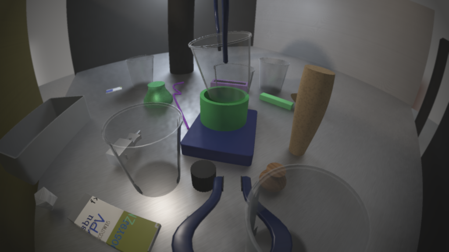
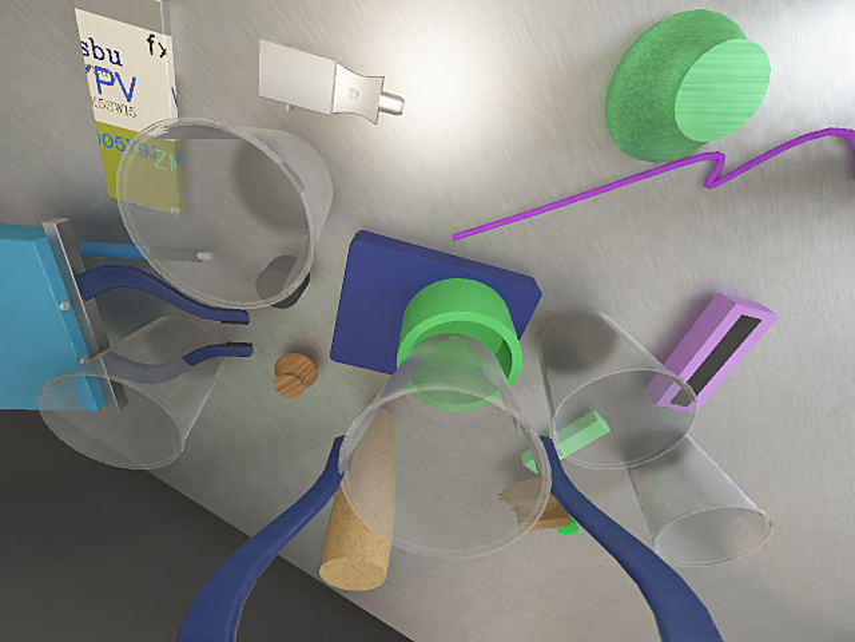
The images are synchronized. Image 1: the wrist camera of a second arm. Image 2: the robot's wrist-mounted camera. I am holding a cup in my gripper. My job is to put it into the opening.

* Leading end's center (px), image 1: (229, 91)
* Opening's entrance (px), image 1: (224, 94)
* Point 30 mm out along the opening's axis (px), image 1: (225, 73)
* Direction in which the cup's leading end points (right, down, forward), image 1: [0.16, 0.77, 0.62]
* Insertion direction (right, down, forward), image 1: [-0.05, 0.84, 0.54]
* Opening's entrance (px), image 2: (459, 365)
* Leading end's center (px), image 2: (450, 381)
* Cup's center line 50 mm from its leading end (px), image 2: (445, 439)
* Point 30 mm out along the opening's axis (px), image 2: (462, 405)
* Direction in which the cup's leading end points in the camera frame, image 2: [0.11, -0.34, 0.94]
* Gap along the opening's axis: 6.4 mm
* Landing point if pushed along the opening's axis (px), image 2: (450, 373)
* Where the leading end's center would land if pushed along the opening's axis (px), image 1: (228, 95)

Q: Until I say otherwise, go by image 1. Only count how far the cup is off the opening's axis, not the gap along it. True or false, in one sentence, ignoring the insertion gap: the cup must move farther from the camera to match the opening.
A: True, it must move farther from the camera.

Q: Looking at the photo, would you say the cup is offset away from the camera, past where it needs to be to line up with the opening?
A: No

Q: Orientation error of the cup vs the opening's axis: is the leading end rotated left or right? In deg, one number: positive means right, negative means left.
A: +12

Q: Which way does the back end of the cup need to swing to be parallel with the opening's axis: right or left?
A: Right

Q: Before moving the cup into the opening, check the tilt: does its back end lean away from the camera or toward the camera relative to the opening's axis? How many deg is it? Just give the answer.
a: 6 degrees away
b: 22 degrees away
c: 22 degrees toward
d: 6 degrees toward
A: d

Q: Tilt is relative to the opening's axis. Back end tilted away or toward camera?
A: toward

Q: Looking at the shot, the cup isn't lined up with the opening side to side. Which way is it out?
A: Right

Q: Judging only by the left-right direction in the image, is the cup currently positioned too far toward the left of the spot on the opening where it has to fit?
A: No

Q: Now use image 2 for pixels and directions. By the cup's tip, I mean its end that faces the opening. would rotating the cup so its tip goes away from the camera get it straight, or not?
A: no

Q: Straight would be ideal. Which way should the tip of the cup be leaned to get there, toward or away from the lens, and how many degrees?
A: Toward the lens, 13°

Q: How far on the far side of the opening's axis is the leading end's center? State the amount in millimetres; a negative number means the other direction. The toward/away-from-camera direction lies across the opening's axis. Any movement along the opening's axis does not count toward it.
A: +5.1

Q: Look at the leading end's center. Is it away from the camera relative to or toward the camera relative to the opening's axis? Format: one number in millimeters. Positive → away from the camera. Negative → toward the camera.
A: +5.1
